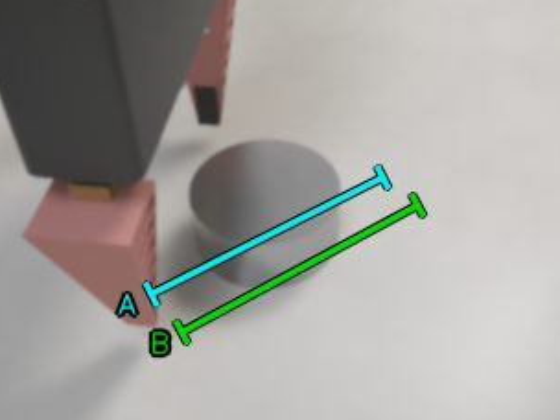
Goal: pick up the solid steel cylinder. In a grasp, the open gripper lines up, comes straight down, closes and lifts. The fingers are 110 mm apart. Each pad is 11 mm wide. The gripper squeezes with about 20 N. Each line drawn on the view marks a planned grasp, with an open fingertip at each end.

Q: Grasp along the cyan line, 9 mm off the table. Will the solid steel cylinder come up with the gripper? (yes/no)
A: yes
